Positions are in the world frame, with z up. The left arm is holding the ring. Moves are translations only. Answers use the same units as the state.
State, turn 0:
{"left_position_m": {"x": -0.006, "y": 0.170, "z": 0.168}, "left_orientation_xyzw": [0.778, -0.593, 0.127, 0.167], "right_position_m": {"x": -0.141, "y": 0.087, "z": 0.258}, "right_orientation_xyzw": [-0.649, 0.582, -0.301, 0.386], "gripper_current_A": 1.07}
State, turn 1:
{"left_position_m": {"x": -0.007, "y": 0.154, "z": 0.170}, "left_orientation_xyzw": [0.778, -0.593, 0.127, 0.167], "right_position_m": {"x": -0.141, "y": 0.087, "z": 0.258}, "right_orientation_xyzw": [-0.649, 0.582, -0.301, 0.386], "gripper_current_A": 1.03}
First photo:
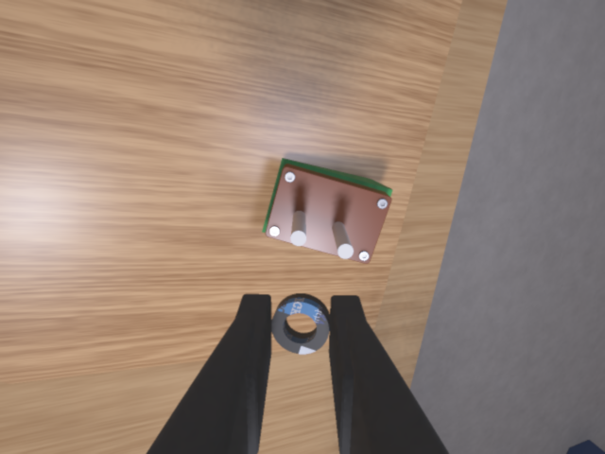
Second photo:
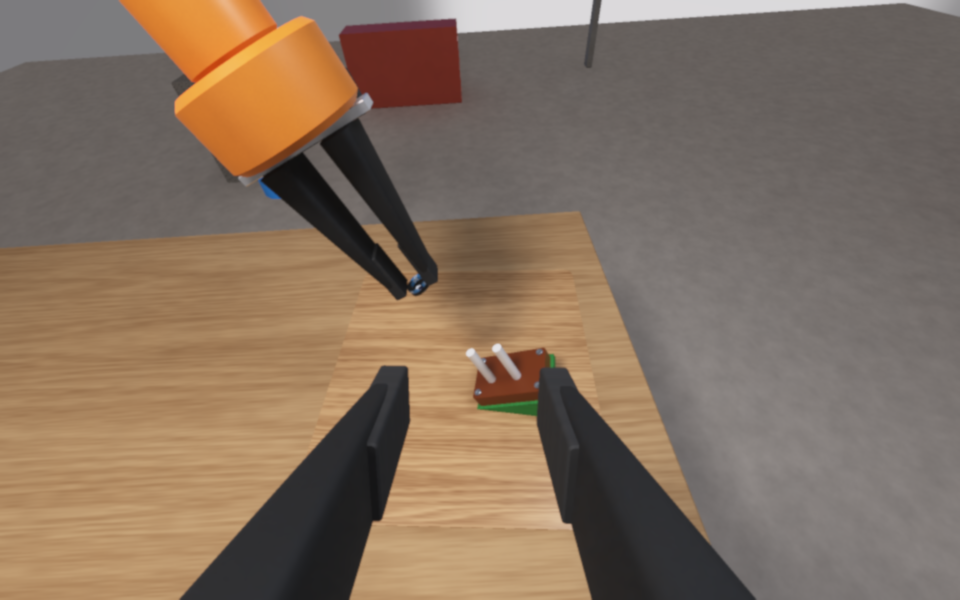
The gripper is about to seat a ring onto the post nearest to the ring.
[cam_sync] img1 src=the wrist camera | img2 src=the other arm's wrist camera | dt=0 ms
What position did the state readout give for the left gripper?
{"x": -0.007, "y": 0.154, "z": 0.170}
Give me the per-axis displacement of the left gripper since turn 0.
{"x": -0.001, "y": -0.016, "z": 0.002}
